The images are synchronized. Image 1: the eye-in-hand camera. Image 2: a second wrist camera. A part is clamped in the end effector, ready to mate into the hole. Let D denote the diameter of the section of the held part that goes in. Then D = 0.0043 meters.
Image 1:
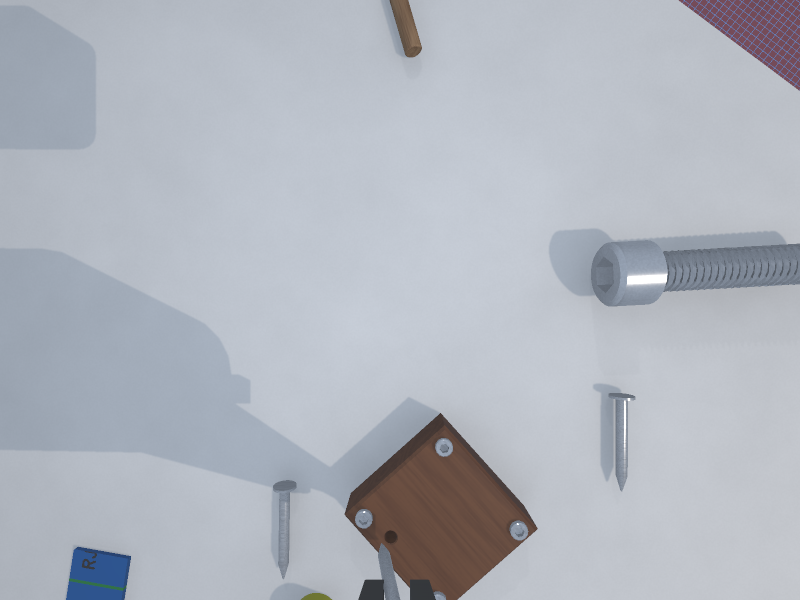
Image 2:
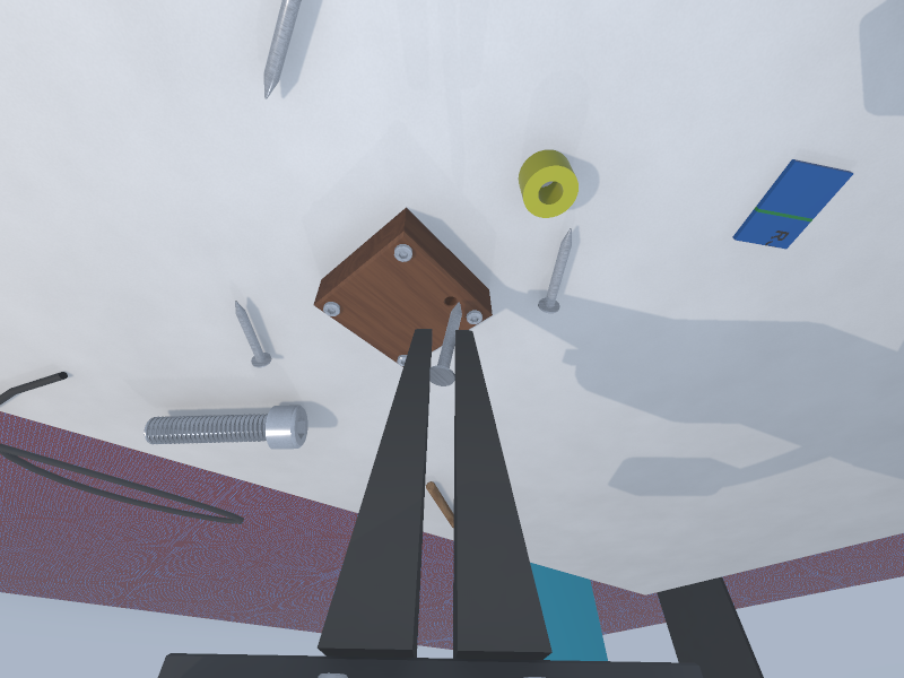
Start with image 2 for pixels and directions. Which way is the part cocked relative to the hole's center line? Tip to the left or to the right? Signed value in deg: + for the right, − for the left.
+10.8

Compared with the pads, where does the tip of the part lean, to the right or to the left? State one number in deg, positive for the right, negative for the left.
+9.4

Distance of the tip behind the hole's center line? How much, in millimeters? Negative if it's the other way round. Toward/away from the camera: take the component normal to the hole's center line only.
-1.1

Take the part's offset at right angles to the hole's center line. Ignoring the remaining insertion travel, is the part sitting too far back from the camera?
No.

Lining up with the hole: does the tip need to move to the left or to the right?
Left

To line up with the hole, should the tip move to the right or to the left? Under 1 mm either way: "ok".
Left
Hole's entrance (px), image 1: (390,537)
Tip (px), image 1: (381,543)
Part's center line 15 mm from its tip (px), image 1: (387,571)
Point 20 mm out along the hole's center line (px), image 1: (387,574)
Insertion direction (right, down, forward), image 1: [0.02, 0.00, 1.00]
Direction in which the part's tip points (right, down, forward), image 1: [-0.16, 0.00, 0.99]
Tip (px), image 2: (459,302)
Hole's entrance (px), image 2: (450,301)
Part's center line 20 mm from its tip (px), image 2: (450,337)
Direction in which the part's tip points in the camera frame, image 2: [0.17, -0.72, 0.67]
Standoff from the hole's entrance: 1.9 mm
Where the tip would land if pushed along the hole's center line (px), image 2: (458,299)
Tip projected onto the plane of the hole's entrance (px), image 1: (382,540)
